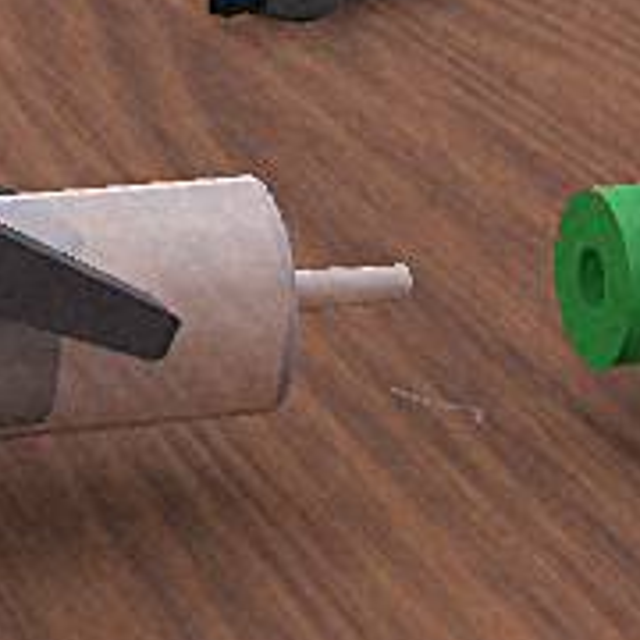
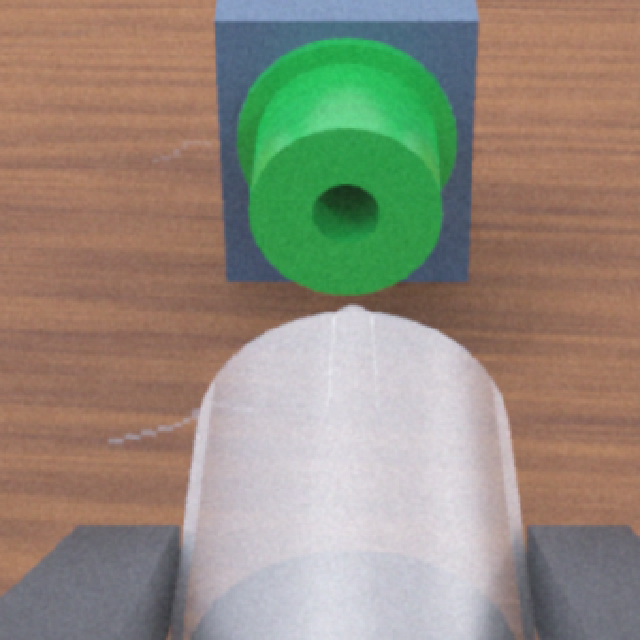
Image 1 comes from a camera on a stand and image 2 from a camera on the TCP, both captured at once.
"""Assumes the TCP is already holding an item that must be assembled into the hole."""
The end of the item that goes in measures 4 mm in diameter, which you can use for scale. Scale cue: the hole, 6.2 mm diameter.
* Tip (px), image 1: (405, 281)
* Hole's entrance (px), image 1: (591, 278)
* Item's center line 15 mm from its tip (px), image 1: (260, 295)
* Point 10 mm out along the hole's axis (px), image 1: (498, 287)
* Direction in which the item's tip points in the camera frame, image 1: [0.94, -0.11, 0.32]
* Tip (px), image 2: (353, 322)
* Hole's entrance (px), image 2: (346, 214)
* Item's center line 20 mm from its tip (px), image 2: (353, 482)
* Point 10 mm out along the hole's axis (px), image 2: (345, 272)
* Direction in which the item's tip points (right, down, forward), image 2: [0.00, -0.53, 0.85]
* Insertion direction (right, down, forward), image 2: [0.00, -0.53, 0.85]
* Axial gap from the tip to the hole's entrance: 20.1 mm
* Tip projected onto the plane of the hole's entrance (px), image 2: (353, 198)
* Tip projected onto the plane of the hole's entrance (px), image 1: (595, 264)
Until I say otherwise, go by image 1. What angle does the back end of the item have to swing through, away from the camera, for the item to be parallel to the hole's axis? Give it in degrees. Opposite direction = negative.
0.0
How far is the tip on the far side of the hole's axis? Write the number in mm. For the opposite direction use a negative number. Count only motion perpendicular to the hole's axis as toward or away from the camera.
-1.1
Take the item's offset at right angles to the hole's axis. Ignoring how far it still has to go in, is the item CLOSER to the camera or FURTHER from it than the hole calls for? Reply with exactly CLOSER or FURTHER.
CLOSER
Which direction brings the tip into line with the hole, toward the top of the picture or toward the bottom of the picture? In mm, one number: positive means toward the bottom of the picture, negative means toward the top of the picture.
1.3
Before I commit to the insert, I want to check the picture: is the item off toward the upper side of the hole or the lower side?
It's off toward the upper side in the picture.
